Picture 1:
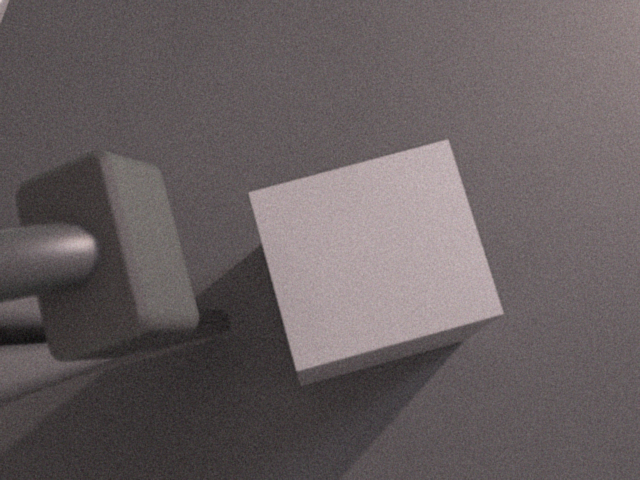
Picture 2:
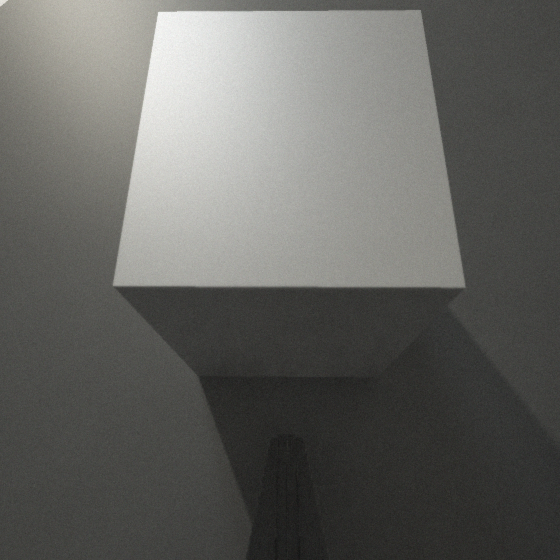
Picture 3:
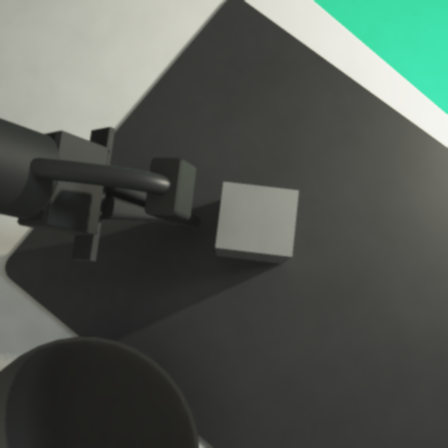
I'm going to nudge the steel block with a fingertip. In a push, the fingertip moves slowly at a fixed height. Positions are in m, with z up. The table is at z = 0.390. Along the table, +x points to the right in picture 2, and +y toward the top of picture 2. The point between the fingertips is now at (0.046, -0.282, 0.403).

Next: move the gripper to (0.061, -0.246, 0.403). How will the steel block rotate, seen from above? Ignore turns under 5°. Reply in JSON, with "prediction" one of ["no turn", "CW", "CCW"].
{"prediction": "CCW"}

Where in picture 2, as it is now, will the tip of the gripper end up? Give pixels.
(335, 332)

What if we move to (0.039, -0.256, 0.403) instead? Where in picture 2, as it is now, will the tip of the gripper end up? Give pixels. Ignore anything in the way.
(262, 366)

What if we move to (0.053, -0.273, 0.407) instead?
(312, 428)
